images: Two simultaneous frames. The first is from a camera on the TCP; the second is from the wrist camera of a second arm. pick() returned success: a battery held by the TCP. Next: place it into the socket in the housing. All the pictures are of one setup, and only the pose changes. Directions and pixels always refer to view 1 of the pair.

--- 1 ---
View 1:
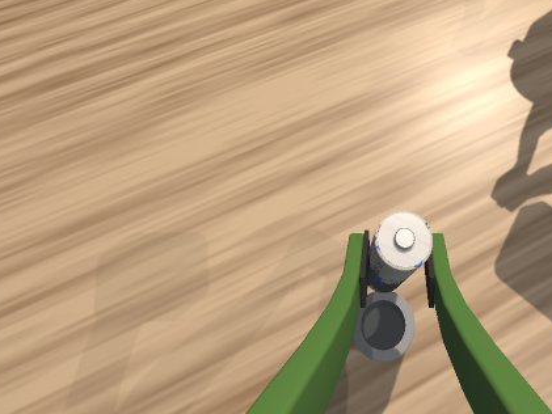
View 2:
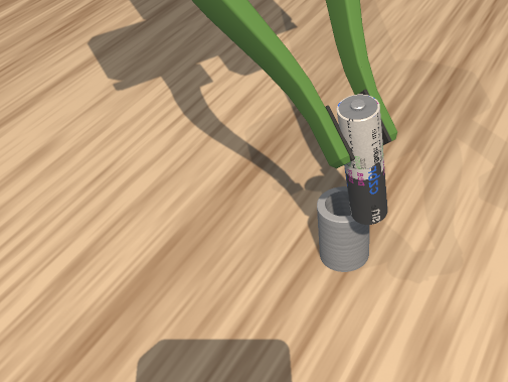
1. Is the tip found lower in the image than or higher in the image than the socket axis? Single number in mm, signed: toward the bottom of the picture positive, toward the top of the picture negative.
-16.1
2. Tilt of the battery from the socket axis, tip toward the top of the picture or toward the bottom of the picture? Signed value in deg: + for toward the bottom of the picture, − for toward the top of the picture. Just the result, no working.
-1
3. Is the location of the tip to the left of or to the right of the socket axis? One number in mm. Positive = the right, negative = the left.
0.1
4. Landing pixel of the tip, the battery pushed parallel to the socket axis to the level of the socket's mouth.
(383, 273)
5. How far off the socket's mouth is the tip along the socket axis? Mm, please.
7.1 mm

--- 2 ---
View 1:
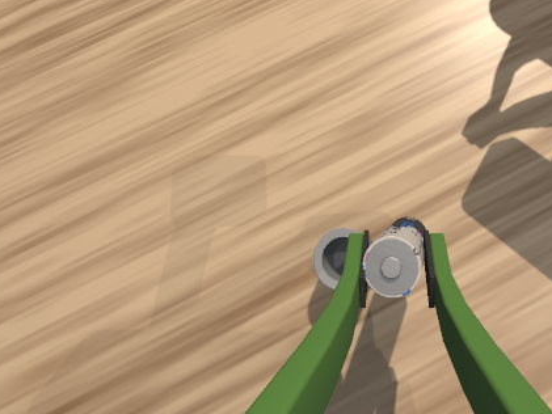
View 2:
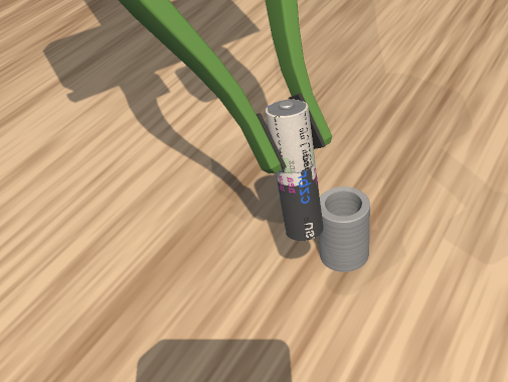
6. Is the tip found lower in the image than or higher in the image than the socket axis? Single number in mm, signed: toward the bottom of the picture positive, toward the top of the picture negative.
-6.9
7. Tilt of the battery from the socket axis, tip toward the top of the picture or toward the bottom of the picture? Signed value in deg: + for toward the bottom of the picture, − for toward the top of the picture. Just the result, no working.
-11
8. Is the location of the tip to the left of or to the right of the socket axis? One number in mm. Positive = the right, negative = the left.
24.0
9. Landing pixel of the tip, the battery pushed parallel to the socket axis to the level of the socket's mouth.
(408, 238)
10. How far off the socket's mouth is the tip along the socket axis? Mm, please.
5.0 mm

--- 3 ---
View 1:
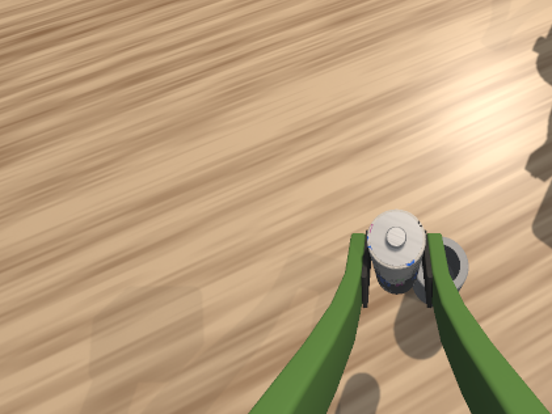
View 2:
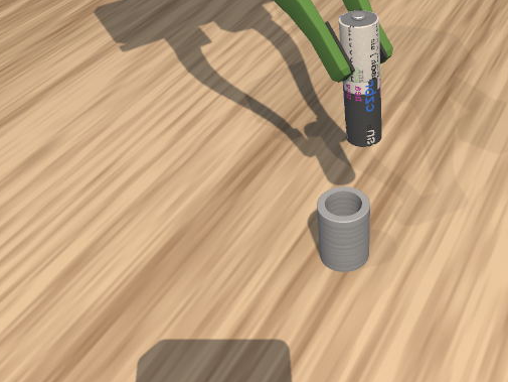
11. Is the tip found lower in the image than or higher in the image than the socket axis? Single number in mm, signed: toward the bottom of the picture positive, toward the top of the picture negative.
7.5
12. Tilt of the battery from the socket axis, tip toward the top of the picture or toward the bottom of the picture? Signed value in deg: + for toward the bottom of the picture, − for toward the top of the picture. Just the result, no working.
-4
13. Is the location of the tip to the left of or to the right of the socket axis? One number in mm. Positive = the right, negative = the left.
-17.2
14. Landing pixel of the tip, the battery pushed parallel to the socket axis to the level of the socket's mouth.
(397, 284)
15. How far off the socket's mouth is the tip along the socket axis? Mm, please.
20.5 mm

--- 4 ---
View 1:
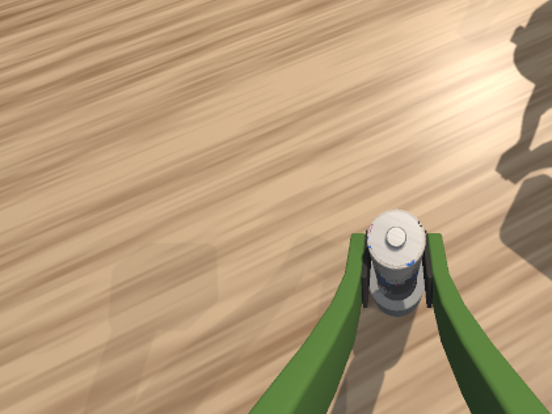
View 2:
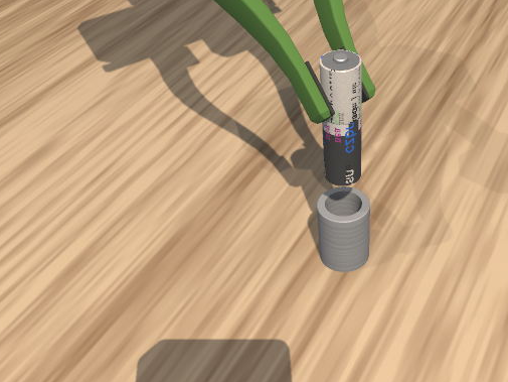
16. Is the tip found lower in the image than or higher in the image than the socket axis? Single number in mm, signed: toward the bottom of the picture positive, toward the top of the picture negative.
0.0
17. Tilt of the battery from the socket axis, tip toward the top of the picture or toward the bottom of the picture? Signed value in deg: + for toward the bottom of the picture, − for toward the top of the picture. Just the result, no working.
0
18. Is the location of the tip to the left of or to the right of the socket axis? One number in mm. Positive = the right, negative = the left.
0.0
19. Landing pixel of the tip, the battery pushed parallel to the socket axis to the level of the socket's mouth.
(396, 278)
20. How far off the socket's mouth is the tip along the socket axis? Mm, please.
15.1 mm
